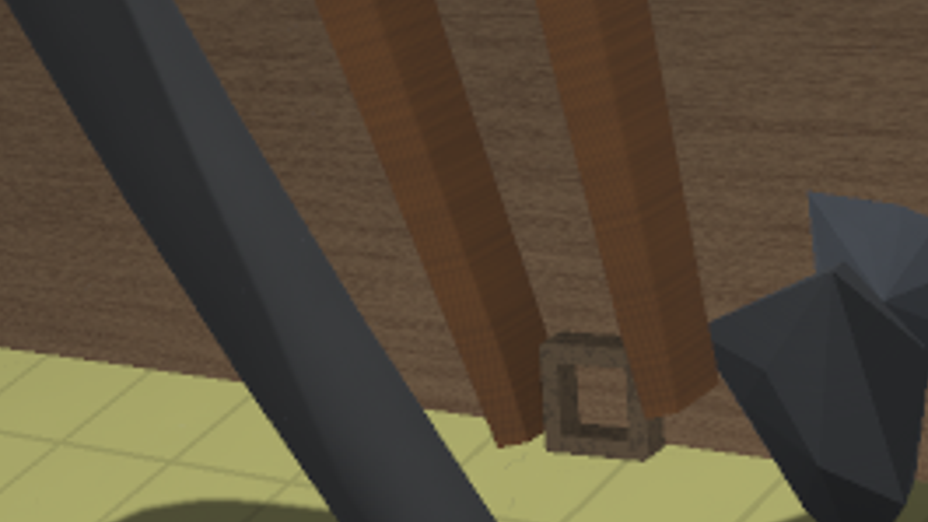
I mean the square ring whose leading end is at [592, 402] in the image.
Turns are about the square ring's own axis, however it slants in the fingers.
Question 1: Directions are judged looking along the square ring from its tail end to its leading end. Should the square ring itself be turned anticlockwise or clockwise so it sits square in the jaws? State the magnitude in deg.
16 degrees clockwise

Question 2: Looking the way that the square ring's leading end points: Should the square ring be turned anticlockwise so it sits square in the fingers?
no

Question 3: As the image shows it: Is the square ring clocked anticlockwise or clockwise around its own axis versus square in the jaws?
clockwise

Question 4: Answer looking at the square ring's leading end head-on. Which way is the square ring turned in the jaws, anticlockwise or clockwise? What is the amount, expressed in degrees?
16 degrees clockwise
